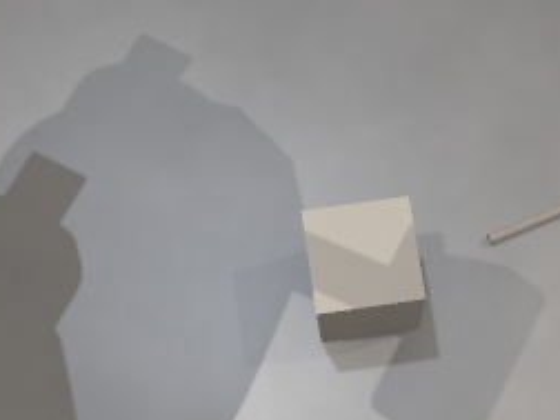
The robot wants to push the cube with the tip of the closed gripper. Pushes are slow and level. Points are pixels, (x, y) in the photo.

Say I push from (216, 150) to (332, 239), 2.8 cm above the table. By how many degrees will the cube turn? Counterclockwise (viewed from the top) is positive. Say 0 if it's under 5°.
0
